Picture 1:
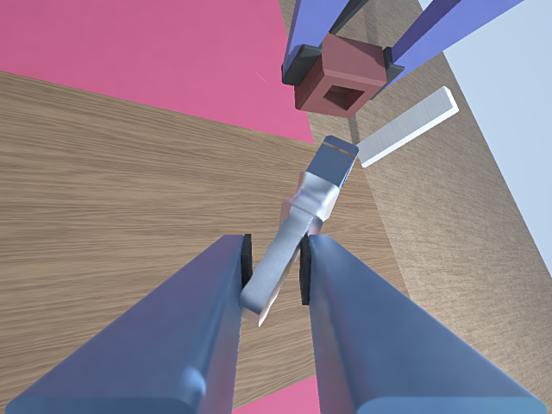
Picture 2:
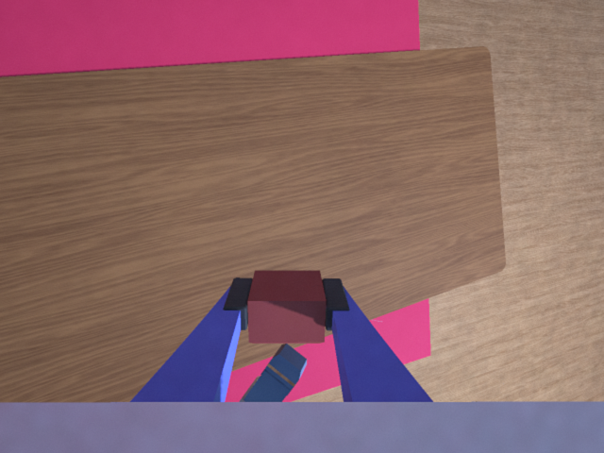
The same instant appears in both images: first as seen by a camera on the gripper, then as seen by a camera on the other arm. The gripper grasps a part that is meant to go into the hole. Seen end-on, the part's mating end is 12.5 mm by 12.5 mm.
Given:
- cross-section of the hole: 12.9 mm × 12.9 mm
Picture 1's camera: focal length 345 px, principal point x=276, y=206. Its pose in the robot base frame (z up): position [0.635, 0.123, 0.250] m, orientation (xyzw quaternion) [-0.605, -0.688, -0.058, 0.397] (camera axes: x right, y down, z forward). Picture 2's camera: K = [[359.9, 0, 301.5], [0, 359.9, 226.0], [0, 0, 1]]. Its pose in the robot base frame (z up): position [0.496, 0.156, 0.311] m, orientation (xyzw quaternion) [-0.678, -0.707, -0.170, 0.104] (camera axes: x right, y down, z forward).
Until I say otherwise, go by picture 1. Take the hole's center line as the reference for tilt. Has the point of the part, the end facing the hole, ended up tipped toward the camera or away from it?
Away from it

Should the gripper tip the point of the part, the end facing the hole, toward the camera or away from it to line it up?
Toward the camera

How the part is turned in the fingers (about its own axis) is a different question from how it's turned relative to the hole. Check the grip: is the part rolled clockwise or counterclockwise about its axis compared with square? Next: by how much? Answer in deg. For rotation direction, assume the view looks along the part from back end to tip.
2.7° clockwise

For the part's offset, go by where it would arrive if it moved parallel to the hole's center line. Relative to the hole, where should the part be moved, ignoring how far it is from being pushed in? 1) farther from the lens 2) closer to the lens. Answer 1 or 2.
2

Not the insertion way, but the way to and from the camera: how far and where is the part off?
6.3 mm too far from the camera

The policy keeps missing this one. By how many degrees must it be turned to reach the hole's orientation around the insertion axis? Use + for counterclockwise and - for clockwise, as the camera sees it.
-18.7°

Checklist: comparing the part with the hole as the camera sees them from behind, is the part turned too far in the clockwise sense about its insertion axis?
No

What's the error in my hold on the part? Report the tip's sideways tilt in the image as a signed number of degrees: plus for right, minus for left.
26.3°

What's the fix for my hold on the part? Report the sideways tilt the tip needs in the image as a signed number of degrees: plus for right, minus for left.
-26.3°

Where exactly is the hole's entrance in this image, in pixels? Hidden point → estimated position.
x=339, y=98

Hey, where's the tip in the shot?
x=341, y=149

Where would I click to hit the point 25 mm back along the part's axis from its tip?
x=312, y=201

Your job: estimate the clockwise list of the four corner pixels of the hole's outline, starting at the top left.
x=332, y=84, x=365, y=91, x=346, y=110, x=316, y=105

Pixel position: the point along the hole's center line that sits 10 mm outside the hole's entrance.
x=342, y=123

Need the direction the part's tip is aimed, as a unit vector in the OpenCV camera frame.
[0.47, -0.77, 0.42]

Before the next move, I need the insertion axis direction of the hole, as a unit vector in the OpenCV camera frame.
[-0.03, -0.96, 0.29]

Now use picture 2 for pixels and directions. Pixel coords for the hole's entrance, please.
x=287, y=325

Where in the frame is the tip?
x=293, y=356

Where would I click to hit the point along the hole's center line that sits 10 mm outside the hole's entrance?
x=287, y=350

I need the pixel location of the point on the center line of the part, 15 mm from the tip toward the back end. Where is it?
x=272, y=384

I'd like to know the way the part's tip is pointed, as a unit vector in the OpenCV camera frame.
[0.54, -0.81, -0.21]

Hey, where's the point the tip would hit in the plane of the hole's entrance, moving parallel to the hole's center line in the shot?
x=294, y=317

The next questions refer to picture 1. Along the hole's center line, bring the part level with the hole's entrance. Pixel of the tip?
x=337, y=108

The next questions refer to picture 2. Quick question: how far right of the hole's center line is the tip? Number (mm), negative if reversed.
2.3
